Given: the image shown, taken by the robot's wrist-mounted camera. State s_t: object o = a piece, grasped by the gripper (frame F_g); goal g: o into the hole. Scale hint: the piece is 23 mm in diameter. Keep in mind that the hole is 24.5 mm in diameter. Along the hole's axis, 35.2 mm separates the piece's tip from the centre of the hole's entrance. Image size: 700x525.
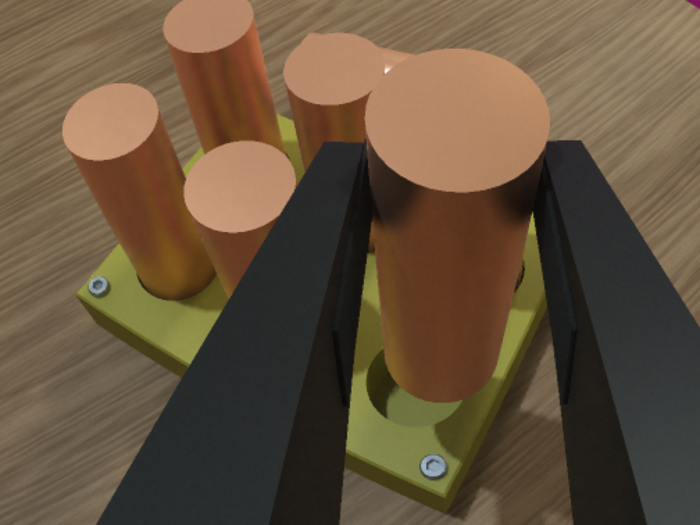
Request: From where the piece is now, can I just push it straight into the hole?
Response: Not yet. Tilt the piece's top 2° left and 3° to the far side, pivoting on its tip. Move the piece 6.0 mm left and 8.1 mm to the far side. Then push it straight in.

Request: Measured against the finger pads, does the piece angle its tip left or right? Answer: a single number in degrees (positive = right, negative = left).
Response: -2
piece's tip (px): (441, 350)
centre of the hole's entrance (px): (416, 381)
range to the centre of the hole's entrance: 20.1 cm
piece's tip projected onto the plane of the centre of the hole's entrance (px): (443, 409)
